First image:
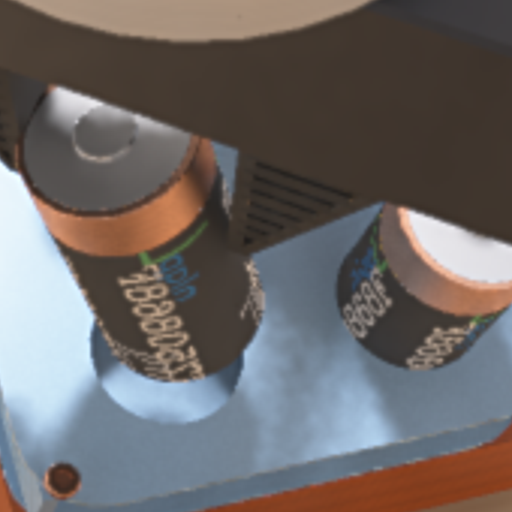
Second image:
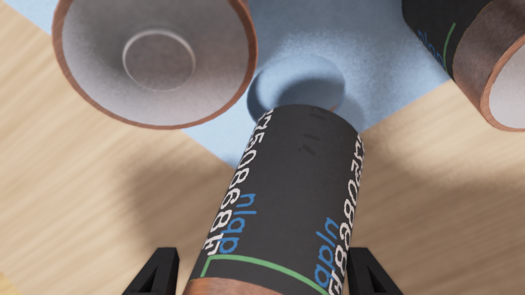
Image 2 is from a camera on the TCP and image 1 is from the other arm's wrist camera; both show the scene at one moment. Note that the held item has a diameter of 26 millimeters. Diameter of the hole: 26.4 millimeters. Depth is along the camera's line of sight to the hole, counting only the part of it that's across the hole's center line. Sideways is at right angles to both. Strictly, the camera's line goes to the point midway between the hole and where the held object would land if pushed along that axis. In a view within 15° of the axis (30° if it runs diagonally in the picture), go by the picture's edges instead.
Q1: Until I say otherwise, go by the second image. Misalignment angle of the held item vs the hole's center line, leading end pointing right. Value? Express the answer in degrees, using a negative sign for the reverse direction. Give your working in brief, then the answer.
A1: Leading end at (307, 146)
30 mm back along its center line: (272, 262)
If it were straight, that would be at (343, 263)
The difference has a component of 67.4 px left
At about 5.52 px/mm, that's 67.4 / 5.52 = 12.2 mm
Its rear end leans asin(12.2 / 30) = 24° that way, so its leading end points right
=> +24

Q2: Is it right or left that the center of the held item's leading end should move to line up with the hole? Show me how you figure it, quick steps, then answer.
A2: Leading end at (307, 146), hole at (296, 98)
Gap along the axis ≈ 17.3 mm
Pushed straight in, it lands at (293, 100)
Its miss has a component of 3.8 px left
Scale that way ≈ 3.84 px/mm
Offset = 3.8 / 3.84 = 1.0 mm
=> Right

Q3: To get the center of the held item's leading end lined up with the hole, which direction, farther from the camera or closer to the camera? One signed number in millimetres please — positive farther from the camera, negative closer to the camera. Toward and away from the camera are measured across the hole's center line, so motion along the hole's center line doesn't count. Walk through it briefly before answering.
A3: The second image: leading end at (307, 146), hole at (296, 98)
The first image: leading end at (182, 309), hole at (167, 348)
Let g be the gap along the axis, d the offset away from the second image's camera, and s the offset to the right in the second image
s ≈ -1.0 mm
In the second image it looks 11.3 mm out along the axis: 0.64 g + 0.77 d + 0.01 s = 11.3
In the first image it looks 6.5 mm out along the axis: 0.41 g - 0.84 d + 0.35 s = 6.5
Solving: g = 17.3 mm, d = 0.3 mm
=> -0.3
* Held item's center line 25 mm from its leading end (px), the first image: (147, 229)
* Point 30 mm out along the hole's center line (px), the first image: (206, 276)
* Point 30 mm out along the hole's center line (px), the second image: (324, 185)
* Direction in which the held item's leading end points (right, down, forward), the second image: [0.28, -0.71, 0.64]
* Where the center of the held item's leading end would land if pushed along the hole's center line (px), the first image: (161, 349)

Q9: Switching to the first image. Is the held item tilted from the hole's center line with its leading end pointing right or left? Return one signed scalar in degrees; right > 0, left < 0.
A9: +24

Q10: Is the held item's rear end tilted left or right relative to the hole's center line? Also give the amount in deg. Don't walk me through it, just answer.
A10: 24 degrees left
